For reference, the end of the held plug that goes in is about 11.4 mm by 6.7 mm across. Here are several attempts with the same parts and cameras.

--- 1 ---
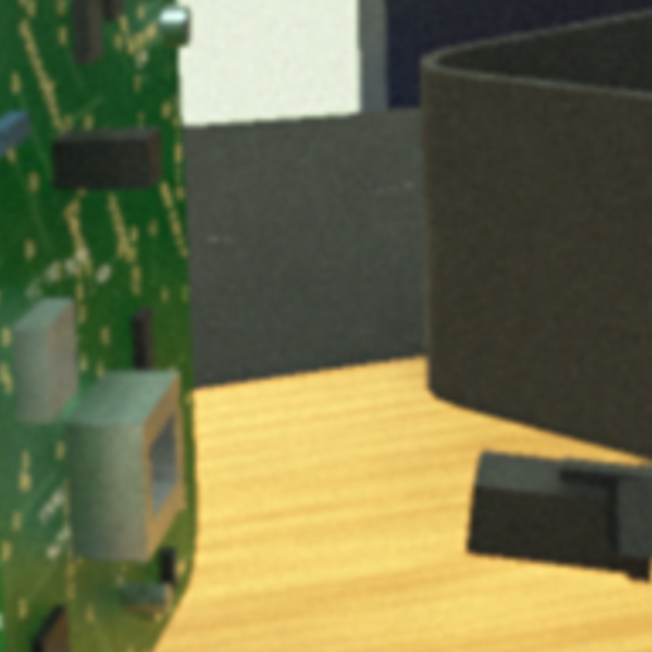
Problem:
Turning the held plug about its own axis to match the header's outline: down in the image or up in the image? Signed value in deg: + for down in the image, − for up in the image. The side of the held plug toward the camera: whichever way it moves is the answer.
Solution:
1

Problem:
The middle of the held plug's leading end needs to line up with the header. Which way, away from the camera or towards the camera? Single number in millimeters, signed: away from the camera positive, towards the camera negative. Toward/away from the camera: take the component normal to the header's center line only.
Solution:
-0.8

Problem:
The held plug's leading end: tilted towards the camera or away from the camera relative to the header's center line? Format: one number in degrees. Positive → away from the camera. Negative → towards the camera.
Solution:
-3
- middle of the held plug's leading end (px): (472, 500)
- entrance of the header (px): (164, 464)
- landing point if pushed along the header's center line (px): (165, 492)

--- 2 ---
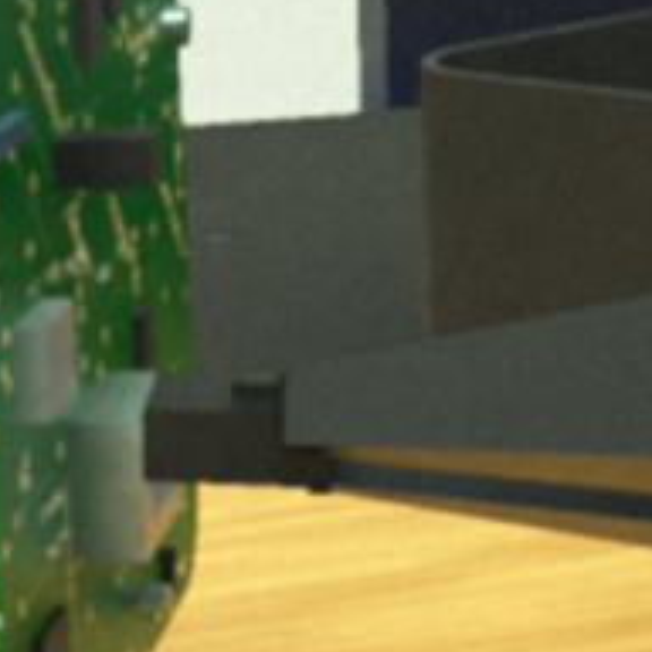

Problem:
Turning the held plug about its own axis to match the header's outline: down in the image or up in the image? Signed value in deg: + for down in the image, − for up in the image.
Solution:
-2

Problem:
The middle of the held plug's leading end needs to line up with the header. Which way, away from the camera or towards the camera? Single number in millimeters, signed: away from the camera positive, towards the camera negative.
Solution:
19.9

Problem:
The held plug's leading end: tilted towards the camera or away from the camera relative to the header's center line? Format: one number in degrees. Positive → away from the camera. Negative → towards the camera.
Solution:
-6

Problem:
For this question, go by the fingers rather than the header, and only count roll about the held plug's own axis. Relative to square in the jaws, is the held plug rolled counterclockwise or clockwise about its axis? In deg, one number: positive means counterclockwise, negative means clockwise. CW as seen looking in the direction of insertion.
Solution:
30
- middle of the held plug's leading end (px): (149, 424)
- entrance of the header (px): (164, 464)
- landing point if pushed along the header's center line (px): (120, 424)

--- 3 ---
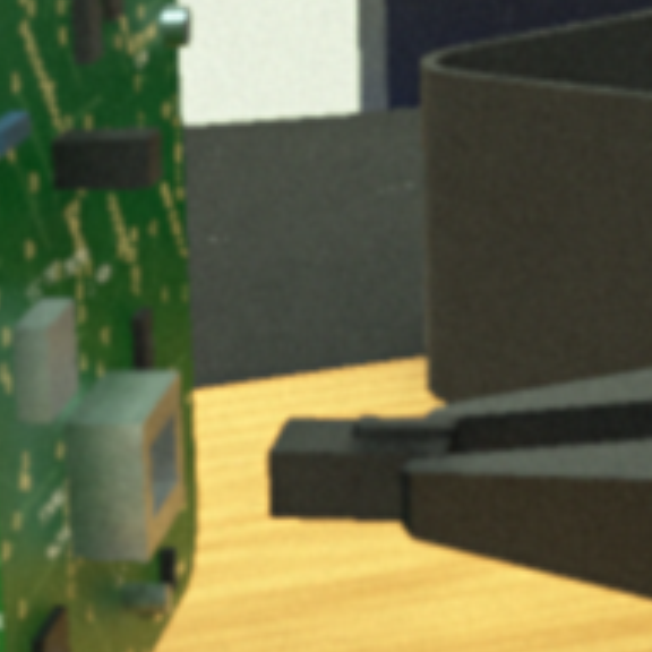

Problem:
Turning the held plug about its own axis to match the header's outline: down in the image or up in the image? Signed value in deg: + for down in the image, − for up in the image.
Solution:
0

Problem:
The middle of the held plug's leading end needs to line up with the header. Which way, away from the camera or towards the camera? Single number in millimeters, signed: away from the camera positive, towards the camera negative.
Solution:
0.0

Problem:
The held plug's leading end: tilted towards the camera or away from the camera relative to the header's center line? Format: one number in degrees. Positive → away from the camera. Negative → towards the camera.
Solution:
0

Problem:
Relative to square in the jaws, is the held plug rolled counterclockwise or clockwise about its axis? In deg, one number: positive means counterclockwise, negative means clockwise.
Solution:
0
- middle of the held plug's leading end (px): (276, 467)
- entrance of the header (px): (164, 464)
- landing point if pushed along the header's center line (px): (164, 464)

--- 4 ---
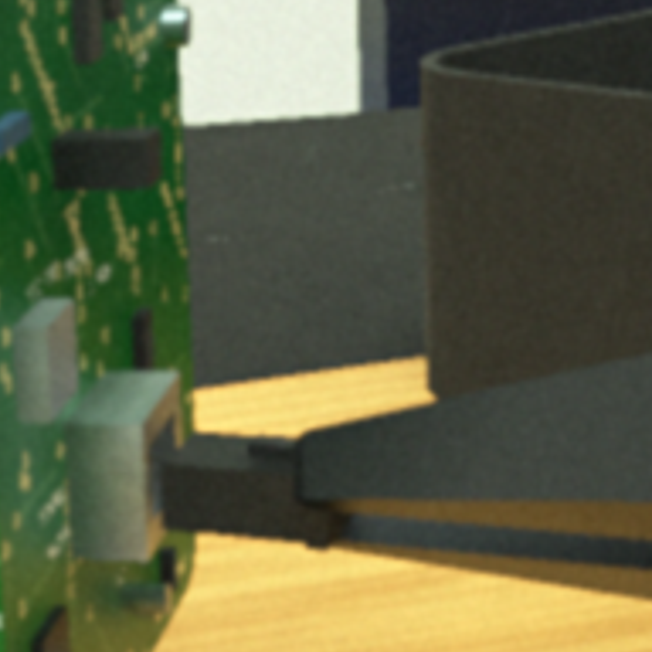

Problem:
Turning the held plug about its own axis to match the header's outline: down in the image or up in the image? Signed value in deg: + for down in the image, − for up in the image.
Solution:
0

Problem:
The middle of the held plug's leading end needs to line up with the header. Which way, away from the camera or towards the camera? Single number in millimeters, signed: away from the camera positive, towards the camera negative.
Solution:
-1.2

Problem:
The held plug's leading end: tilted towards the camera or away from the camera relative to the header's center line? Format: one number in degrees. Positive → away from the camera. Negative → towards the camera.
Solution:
4

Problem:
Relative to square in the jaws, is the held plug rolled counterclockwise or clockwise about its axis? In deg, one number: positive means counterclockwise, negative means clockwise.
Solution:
31
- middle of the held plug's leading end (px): (176, 479)
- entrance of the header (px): (164, 464)
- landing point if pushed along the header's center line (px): (166, 478)

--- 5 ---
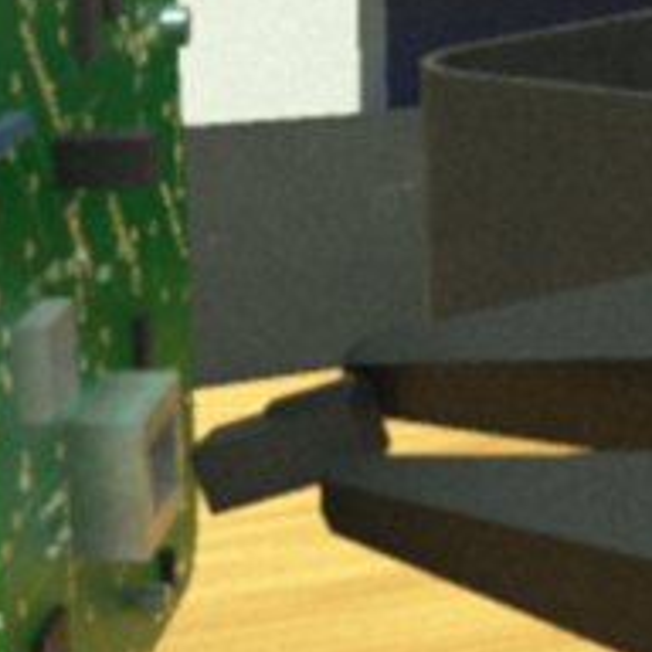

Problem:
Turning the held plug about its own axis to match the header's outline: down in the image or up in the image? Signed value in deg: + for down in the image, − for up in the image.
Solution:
5

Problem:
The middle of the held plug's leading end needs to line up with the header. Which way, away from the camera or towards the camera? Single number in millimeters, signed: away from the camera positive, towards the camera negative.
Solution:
-2.5

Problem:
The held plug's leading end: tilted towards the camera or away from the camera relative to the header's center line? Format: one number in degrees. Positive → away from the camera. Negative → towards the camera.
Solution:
6

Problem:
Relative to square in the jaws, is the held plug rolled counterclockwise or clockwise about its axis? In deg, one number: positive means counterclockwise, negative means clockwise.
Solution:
-26
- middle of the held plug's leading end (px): (210, 471)
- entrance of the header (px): (164, 464)
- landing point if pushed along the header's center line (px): (169, 470)

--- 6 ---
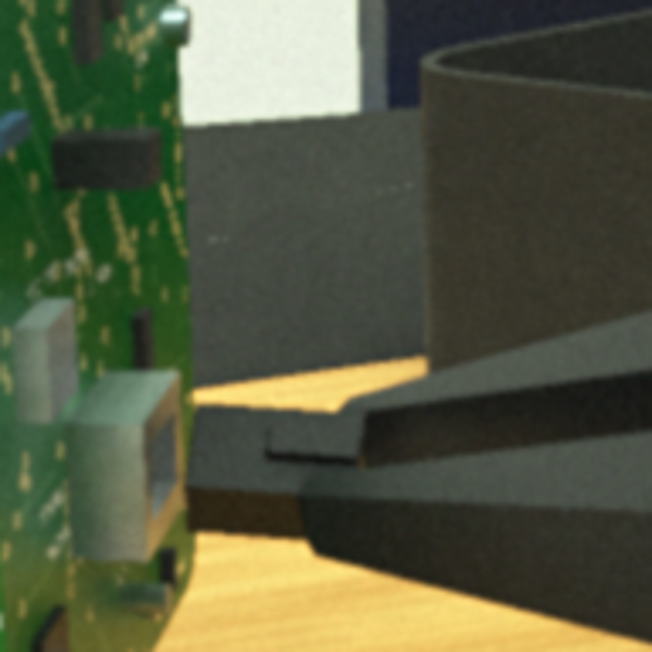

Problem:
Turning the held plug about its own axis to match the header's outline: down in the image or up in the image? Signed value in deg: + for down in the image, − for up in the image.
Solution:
-28

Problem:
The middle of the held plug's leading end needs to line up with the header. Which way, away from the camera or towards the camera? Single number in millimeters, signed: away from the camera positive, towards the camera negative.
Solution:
-3.9

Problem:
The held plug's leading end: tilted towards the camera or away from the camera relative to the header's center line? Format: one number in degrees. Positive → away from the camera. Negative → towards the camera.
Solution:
-6

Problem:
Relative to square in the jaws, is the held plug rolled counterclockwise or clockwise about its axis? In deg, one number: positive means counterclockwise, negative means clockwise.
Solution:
18
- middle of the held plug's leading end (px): (190, 466)
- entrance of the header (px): (164, 464)
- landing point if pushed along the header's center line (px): (172, 466)

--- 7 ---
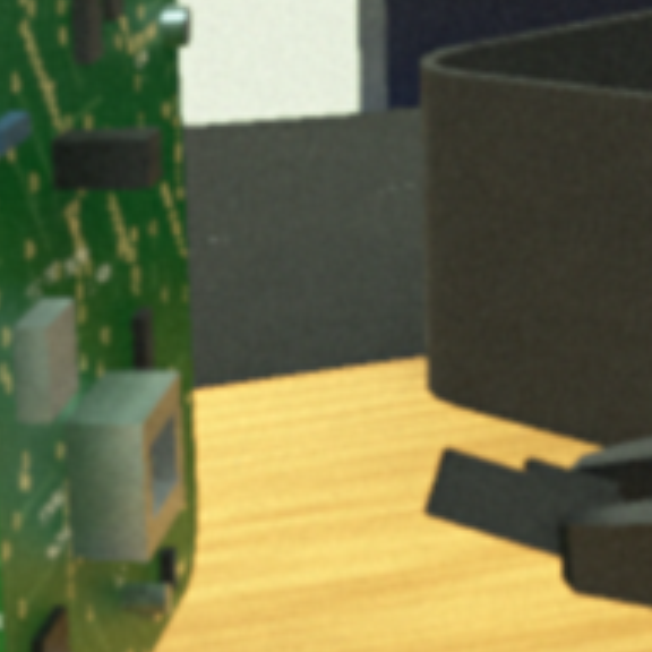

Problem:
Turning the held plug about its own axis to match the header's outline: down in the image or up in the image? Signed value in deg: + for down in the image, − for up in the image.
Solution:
19

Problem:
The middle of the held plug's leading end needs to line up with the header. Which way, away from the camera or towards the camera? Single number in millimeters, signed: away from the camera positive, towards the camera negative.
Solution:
-2.0

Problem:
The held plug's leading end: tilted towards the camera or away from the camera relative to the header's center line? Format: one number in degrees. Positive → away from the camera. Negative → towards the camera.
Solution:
-7
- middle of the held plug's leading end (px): (433, 480)
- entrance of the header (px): (164, 464)
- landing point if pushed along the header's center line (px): (168, 473)

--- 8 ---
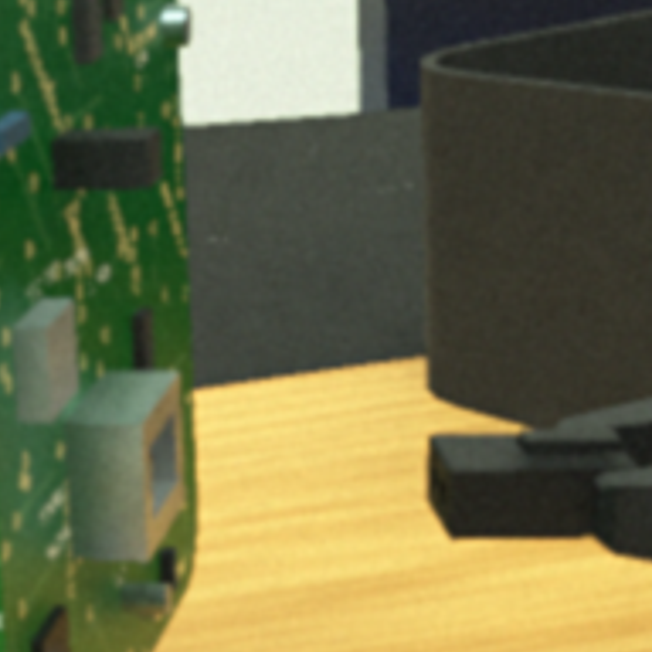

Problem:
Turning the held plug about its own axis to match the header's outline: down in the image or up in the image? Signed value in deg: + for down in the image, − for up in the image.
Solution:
0

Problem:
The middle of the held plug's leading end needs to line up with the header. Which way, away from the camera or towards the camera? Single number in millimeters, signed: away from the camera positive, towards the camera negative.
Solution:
1.4

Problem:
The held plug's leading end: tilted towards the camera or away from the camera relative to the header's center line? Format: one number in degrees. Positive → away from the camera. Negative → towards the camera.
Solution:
-16
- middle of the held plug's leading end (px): (437, 486)
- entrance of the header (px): (164, 464)
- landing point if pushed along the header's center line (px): (160, 479)
